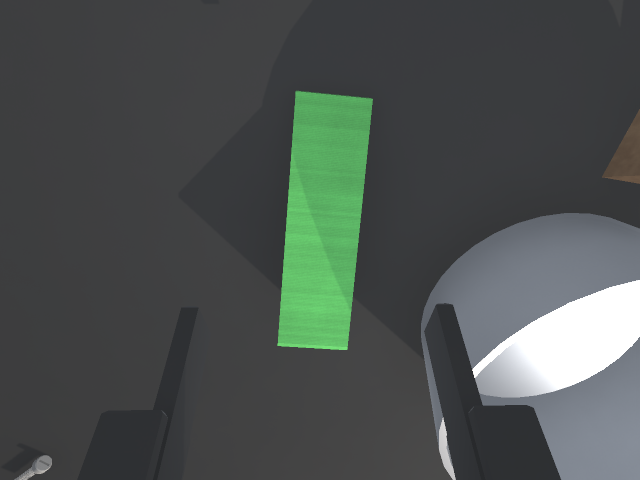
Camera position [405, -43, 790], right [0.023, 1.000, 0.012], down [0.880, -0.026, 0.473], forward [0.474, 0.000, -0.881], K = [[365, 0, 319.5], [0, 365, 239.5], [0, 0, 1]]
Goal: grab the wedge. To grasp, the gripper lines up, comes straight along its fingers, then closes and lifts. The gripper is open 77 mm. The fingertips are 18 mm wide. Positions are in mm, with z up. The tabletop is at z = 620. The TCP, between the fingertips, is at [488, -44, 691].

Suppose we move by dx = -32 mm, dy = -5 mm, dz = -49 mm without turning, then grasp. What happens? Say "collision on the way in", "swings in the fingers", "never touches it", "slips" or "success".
never touches it

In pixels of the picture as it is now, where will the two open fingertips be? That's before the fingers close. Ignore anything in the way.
[210, 181] and [393, 179]

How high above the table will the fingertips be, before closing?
22 mm

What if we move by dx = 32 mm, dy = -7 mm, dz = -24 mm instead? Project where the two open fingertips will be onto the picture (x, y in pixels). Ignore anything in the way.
[216, 338] and [390, 336]

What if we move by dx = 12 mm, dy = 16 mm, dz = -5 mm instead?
[257, 331] and [463, 329]

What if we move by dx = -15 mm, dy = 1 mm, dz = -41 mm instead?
[228, 225] and [410, 224]
